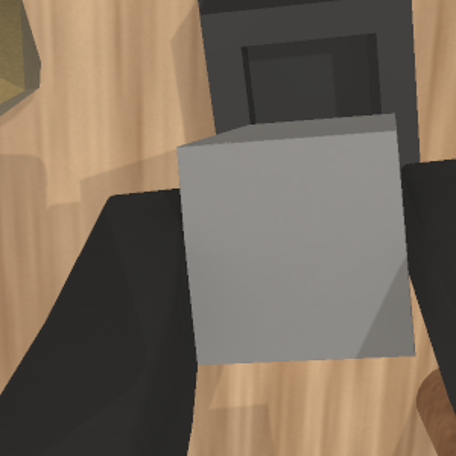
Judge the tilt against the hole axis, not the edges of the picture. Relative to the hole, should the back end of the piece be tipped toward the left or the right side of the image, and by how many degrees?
Toward the right side, 5 degrees

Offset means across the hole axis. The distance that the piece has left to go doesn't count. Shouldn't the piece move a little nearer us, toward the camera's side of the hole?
Yes

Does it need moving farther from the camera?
No.

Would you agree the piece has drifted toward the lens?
No

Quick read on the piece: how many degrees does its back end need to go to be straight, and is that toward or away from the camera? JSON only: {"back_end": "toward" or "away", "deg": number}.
{"back_end": "away", "deg": 20}

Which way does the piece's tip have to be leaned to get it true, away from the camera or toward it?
Toward

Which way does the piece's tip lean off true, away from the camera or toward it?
Away
